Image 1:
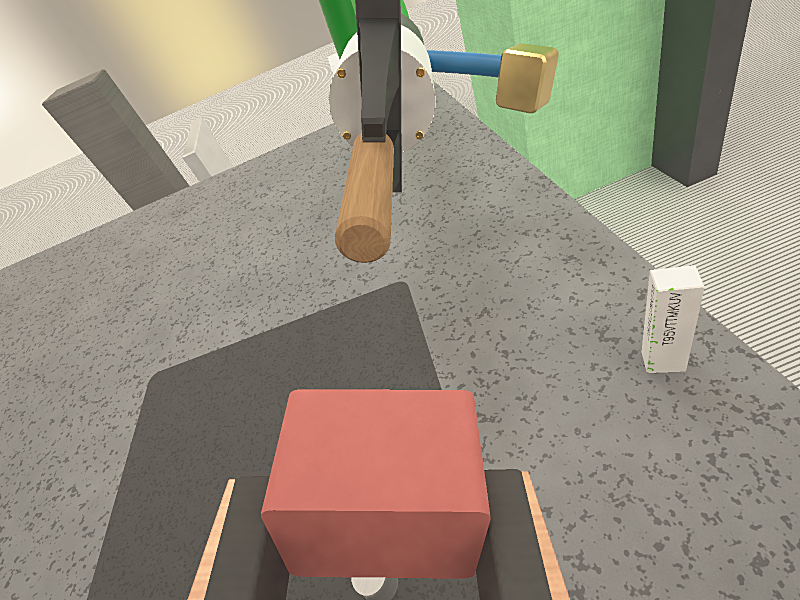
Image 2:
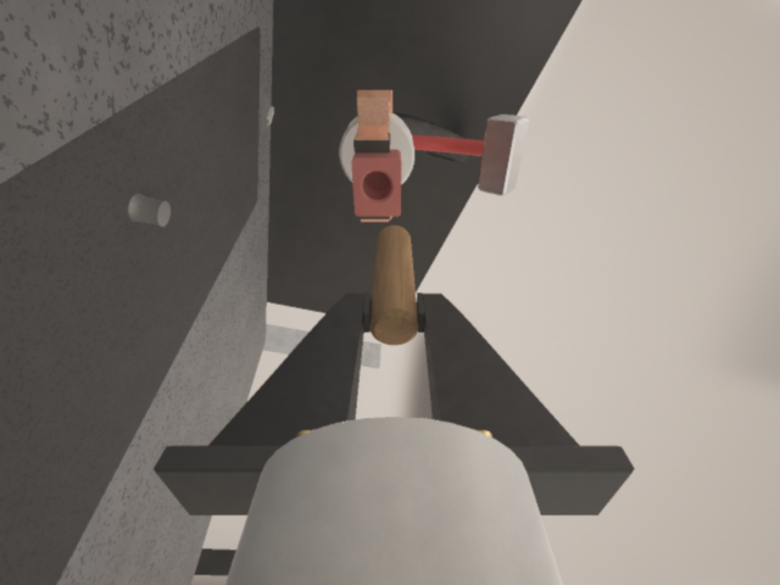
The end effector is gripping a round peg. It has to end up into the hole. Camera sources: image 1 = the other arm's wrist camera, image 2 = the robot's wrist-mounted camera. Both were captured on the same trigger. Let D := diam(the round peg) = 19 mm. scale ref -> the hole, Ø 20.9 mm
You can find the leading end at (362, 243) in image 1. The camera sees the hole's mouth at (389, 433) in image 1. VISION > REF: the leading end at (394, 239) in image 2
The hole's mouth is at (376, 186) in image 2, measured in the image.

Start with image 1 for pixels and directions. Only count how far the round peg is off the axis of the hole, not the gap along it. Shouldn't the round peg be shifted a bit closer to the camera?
No
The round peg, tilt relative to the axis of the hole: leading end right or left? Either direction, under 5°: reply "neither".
neither
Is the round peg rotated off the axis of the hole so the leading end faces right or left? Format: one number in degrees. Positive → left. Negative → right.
0
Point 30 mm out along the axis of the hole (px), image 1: (392, 343)
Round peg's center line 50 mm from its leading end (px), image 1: (370, 176)
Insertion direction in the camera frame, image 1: [-0.01, 0.66, -0.75]
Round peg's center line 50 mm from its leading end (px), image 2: (394, 288)
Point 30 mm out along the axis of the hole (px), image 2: (374, 200)
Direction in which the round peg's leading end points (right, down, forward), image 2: [0.00, -0.58, 0.82]
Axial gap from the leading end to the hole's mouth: 64 mm
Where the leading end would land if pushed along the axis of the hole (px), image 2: (394, 201)
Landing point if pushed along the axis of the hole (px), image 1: (341, 403)
